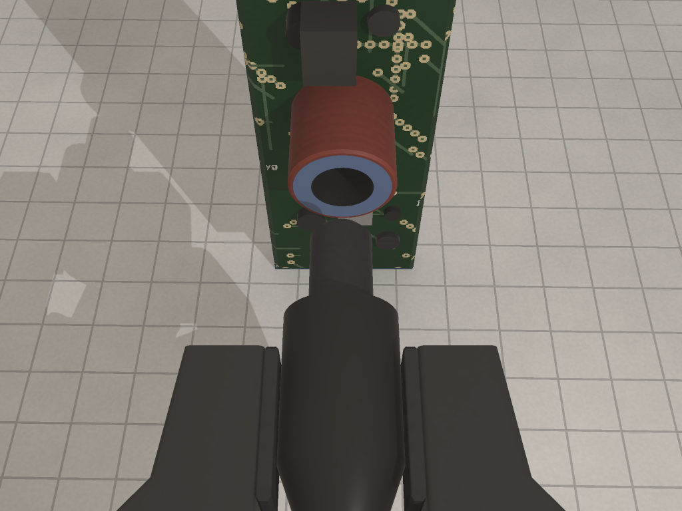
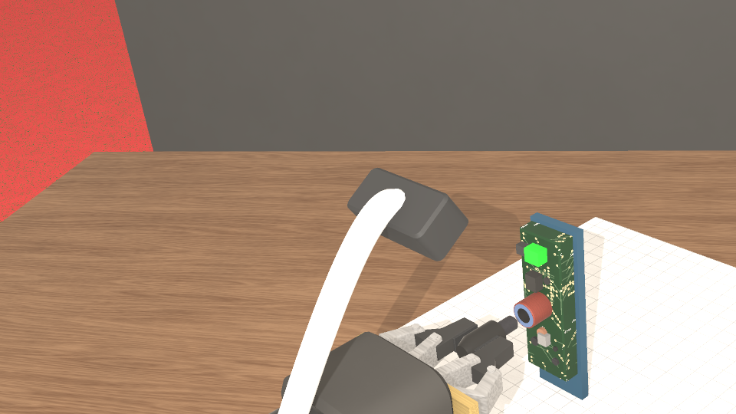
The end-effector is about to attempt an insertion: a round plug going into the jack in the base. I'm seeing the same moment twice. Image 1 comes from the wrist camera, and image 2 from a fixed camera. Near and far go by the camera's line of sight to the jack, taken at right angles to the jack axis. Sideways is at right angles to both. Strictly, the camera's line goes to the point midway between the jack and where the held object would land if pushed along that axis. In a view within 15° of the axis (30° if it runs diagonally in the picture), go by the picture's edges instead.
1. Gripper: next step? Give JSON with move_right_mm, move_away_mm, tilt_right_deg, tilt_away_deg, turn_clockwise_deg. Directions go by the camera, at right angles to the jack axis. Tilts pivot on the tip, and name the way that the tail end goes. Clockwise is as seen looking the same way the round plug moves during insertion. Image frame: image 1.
{"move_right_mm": 0.2, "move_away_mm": 0.1, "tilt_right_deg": 0, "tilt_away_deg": 0, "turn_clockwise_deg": 0}
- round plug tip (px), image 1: [340, 230]
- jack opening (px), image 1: [342, 187]
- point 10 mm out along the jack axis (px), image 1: [342, 244]
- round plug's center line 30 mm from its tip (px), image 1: [340, 439]
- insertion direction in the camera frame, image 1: [0.00, -0.84, 0.54]
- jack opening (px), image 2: [523, 315]
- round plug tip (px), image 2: [513, 321]
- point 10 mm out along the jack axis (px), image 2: [511, 323]
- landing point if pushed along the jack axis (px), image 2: [523, 315]
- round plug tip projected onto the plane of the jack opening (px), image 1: [341, 187]
